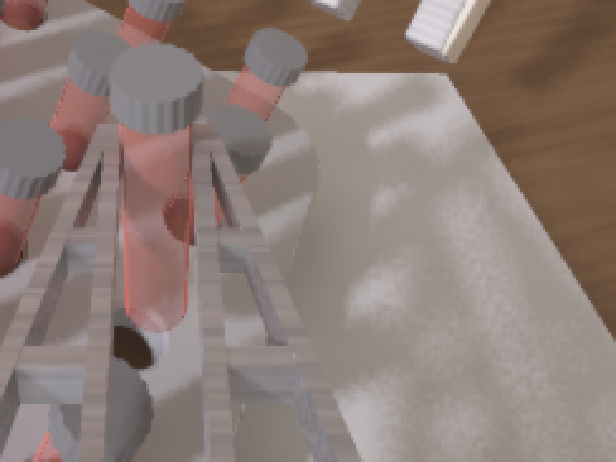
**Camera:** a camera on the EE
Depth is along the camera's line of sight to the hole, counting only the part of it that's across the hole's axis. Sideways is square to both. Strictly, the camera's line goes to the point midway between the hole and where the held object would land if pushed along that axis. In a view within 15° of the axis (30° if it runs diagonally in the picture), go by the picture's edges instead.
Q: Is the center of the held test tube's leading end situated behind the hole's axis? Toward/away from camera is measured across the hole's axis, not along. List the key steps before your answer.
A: Tip at (156, 307), hole at (134, 335)
Gap along the axis ≈ 12.9 mm
Pushed straight in, it lands at (133, 349)
Its miss has a component of 12.4 px toward the viewer
Scale that way ≈ 5.15 px/mm
Offset = 12.4 / 5.15 = 2.4 mm
=> no

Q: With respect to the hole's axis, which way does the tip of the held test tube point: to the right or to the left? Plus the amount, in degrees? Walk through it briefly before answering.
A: Tip at (156, 307)
30 mm back along its center line: (156, 174)
If it were straight, that would be at (220, 192)
The difference has a component of 64.8 px to the left
At about 6.93 px/mm, that's 64.8 / 6.93 = 9.4 mm
Its tail end leans asin(9.4 / 30) = 18° that way, so its tip points to the right
=> right, 18°
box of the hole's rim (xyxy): [103, 304, 164, 367]
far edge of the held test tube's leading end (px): (167, 285)
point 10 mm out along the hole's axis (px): (152, 303)
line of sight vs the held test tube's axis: 37°
